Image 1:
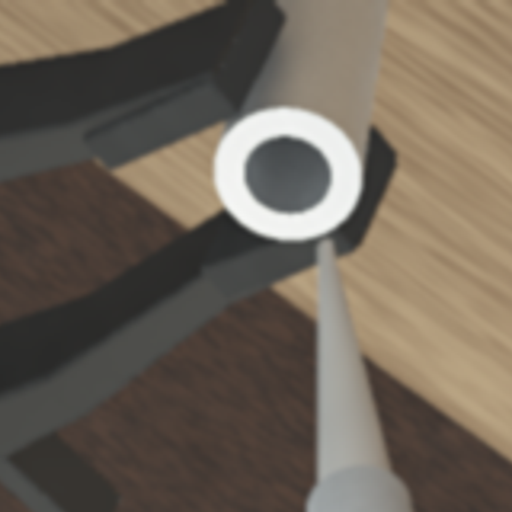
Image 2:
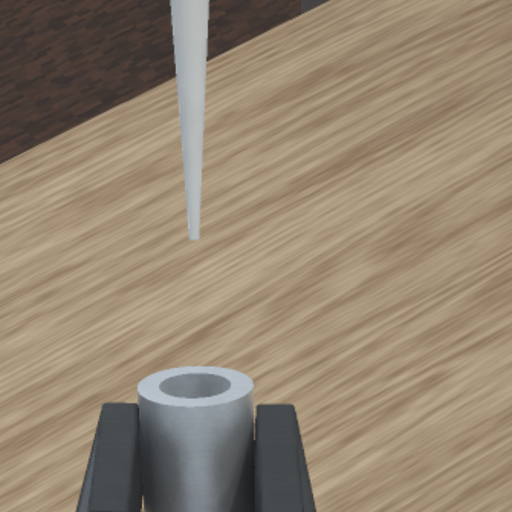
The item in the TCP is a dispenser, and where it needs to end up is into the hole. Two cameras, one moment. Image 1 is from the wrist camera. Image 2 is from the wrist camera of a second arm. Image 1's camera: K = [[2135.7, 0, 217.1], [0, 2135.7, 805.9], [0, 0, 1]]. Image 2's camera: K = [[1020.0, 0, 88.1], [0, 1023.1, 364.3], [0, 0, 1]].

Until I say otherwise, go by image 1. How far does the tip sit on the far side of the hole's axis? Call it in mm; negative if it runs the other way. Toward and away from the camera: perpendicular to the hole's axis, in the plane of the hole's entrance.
-5.6
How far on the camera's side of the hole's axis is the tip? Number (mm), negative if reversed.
5.6
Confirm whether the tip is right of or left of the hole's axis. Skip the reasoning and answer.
right
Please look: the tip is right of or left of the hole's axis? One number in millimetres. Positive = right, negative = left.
6.0
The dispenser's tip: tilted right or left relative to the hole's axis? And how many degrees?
left, 8°
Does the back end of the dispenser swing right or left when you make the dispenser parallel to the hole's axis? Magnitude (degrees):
left, 8°
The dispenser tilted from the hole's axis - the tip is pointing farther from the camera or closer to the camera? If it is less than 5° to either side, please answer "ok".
farther
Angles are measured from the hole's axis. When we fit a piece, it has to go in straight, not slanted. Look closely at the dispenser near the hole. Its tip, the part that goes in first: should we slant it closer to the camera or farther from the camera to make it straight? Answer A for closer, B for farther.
A
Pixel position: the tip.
x=325, y=245
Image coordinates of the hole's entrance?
x=287, y=175
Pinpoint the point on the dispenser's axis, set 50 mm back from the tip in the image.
x=356, y=488
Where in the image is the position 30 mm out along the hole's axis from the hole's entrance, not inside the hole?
x=259, y=318
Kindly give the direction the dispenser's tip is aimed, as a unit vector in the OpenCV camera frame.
[-0.02, -0.68, 0.74]
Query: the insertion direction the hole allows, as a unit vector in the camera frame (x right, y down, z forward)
[0.13, -0.75, 0.65]
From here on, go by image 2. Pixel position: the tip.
x=194, y=239
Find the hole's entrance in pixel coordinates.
x=194, y=385
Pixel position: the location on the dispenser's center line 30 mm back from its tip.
x=190, y=43
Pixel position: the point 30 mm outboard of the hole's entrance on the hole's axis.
x=187, y=195
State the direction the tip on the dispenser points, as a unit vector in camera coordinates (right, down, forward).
[0.03, 0.99, 0.15]
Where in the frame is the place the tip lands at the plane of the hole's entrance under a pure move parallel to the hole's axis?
x=198, y=367
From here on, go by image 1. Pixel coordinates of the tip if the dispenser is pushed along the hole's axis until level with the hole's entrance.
x=342, y=144
